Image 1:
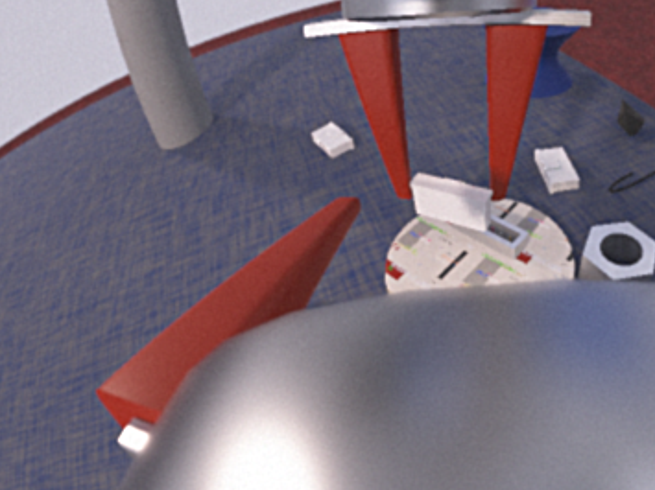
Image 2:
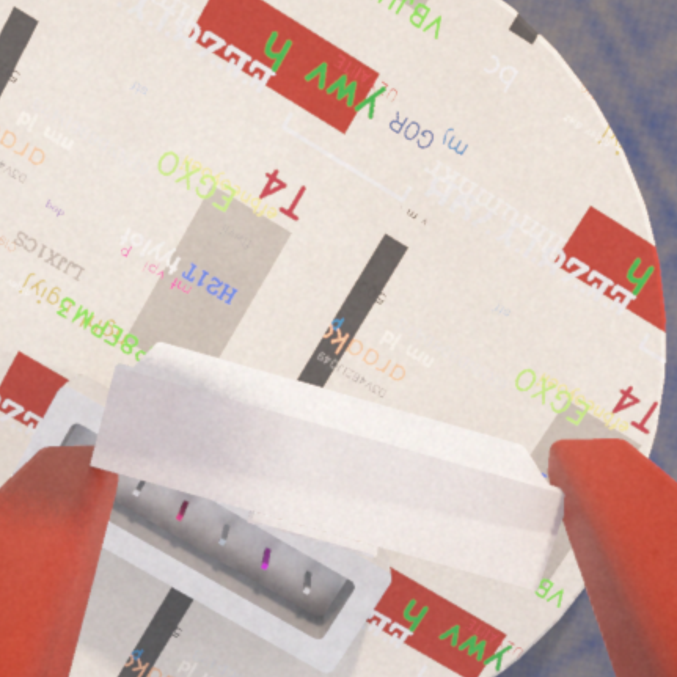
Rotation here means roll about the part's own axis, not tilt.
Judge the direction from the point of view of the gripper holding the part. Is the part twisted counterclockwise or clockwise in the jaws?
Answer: clockwise
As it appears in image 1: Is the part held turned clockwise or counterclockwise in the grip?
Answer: clockwise
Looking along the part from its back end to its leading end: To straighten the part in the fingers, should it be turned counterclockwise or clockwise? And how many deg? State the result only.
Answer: counterclockwise, 16.7°
